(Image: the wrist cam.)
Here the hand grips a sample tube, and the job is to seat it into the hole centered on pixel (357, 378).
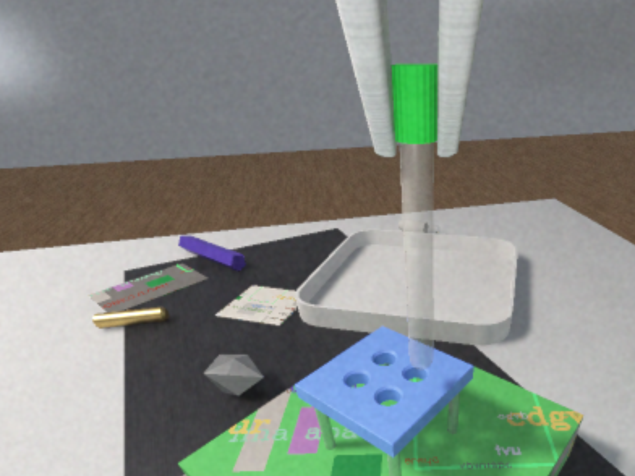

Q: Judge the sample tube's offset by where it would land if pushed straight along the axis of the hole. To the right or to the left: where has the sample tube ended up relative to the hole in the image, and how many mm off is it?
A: To the right, 25 mm
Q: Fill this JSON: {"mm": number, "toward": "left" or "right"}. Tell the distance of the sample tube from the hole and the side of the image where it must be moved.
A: {"mm": 25, "toward": "left"}
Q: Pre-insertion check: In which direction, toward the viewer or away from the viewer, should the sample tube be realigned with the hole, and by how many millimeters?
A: Away from the viewer, 9 mm
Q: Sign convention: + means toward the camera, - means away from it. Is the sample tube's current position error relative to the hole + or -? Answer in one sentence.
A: The error is +.
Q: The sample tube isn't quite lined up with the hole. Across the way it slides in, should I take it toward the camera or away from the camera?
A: away
